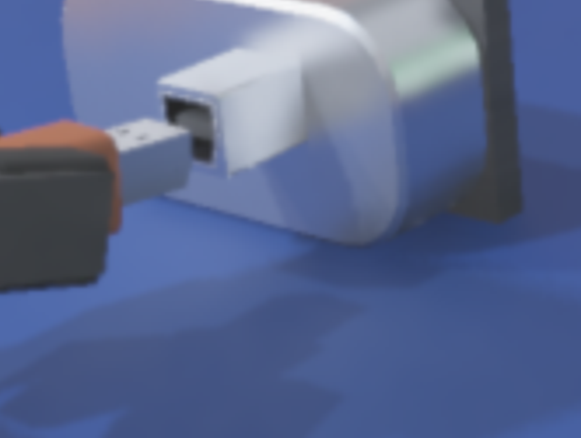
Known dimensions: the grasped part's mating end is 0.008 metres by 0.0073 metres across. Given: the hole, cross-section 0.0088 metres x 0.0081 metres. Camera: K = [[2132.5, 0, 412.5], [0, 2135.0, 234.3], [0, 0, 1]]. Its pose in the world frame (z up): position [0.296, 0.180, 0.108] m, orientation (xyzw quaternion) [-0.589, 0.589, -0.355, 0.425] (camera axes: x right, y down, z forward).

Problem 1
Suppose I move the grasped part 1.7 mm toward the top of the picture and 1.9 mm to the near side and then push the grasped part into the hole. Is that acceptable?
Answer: No. That move goes the wrong way. Swing the grasped part's rear end 6 degrees toward the bottom of the picture, pivoting on its tip. Shift the grasped part 1.7 mm toward the top of the picture and 1.9 mm to the far side. Then push it straight in.

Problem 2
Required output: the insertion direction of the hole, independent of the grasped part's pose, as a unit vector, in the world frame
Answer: [0.80, -0.61, 0.00]

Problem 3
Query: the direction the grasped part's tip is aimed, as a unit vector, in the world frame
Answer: [0.77, -0.63, -0.10]
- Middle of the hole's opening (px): [190, 129]
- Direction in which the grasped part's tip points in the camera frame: [0.68, -0.25, 0.69]
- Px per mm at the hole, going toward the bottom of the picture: 8.1

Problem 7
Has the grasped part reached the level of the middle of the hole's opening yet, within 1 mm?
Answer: No
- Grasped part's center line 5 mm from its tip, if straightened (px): [140, 167]
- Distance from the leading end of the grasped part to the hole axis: 2.6 mm
